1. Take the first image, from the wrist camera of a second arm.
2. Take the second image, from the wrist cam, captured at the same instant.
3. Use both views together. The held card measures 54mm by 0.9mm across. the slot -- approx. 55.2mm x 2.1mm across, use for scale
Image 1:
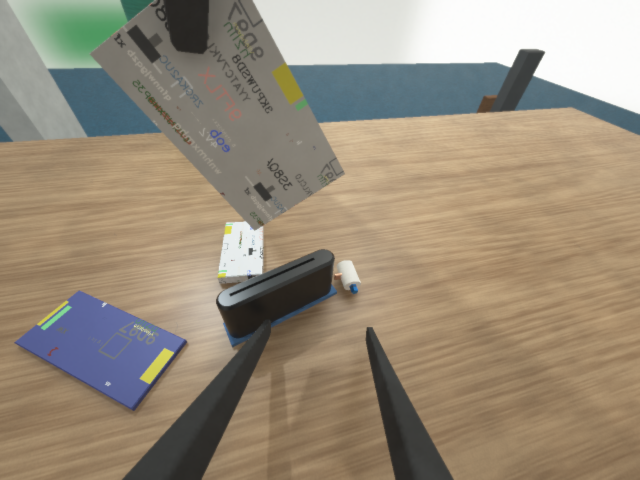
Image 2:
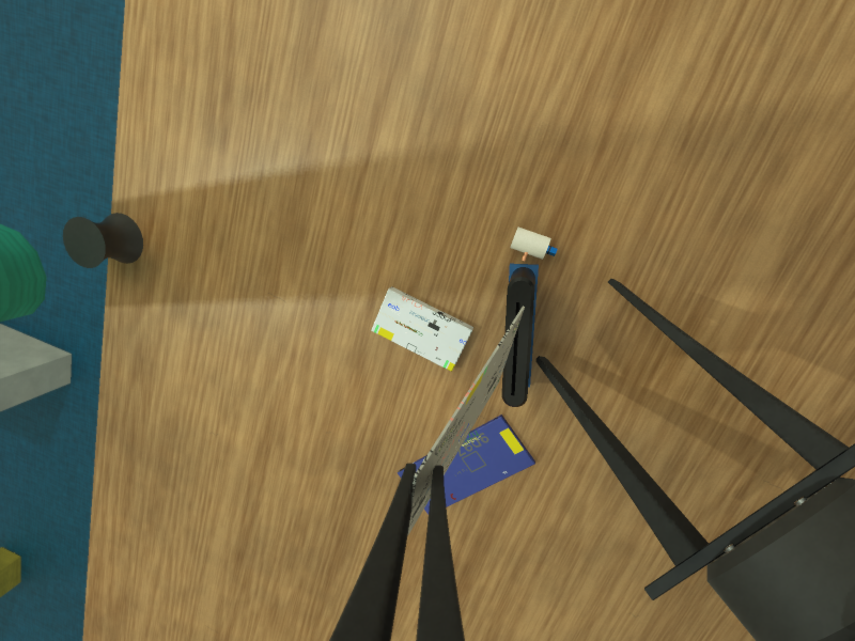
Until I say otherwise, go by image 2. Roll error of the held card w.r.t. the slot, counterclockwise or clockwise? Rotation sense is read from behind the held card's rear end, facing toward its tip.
clockwise
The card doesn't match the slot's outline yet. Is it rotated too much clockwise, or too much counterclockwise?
It's rotated too much clockwise.
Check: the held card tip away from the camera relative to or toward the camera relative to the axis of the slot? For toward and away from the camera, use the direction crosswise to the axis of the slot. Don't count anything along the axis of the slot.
toward
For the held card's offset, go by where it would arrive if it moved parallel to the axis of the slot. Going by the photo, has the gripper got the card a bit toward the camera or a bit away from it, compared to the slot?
A bit toward the camera, 17.3 mm.
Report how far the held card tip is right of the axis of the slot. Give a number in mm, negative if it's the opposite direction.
-2.9
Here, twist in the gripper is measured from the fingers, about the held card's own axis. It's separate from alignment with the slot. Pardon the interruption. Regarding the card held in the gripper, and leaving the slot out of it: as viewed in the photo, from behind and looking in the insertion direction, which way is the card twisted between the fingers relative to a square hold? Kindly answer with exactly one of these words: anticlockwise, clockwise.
clockwise
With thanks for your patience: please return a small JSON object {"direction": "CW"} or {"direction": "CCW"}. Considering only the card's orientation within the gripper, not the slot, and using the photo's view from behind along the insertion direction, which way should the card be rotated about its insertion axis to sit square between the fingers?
{"direction": "CCW"}
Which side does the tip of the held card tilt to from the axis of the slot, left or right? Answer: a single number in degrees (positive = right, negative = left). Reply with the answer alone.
+15
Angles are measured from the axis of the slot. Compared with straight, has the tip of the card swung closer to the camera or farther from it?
closer
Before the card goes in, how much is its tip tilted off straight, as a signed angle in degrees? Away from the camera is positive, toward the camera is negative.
-28°
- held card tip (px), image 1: (298, 202)
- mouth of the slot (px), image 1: (274, 275)
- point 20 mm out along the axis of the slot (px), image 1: (272, 253)
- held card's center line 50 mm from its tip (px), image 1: (231, 109)
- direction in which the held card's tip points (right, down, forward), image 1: [0.48, 0.65, 0.59]
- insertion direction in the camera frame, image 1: [-0.04, 0.70, 0.71]
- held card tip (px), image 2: (509, 347)
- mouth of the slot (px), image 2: (515, 350)
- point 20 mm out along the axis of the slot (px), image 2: (513, 362)
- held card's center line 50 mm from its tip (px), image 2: (459, 430)
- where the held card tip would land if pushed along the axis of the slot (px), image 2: (515, 320)
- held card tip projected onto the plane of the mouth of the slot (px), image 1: (299, 263)
